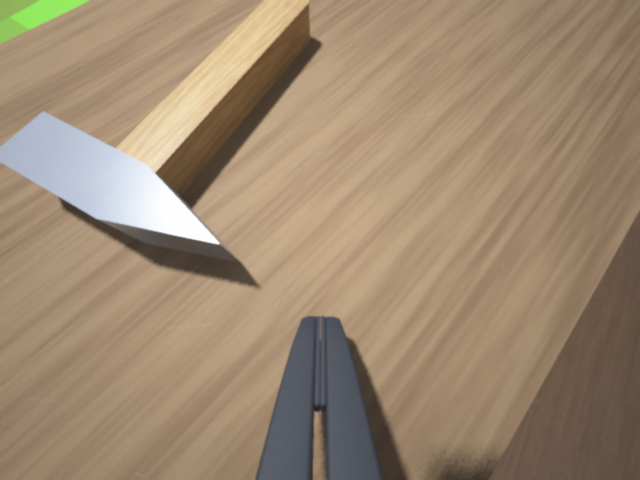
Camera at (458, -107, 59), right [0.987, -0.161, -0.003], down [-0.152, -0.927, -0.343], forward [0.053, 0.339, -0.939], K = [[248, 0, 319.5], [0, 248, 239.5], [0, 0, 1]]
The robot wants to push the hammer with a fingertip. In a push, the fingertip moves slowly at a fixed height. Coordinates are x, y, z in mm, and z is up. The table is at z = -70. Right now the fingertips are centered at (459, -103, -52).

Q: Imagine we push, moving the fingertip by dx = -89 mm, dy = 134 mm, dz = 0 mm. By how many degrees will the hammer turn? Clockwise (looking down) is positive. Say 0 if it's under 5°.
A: -33

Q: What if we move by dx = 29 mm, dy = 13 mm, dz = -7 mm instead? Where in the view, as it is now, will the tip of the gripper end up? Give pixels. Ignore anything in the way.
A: (375, 282)

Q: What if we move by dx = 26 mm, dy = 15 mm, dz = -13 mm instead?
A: (366, 281)

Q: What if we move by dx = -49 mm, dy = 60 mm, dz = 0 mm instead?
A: (205, 212)

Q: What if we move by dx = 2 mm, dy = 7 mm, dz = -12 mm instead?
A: (323, 303)

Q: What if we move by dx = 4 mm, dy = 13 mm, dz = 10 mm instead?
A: (324, 283)

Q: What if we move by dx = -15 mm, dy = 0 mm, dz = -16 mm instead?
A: (290, 326)
